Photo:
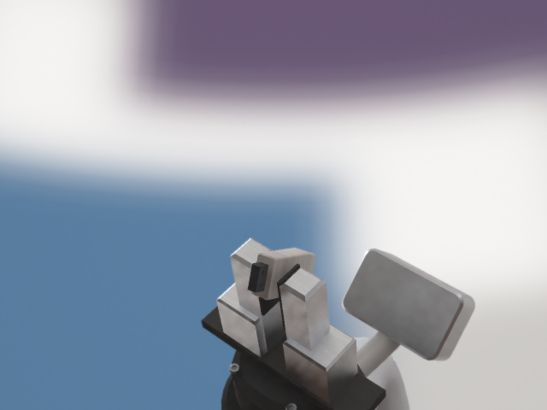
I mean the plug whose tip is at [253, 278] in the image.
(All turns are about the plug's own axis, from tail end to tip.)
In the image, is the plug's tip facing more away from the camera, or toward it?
Toward
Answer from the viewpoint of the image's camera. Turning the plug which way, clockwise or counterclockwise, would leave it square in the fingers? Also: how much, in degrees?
10° clockwise
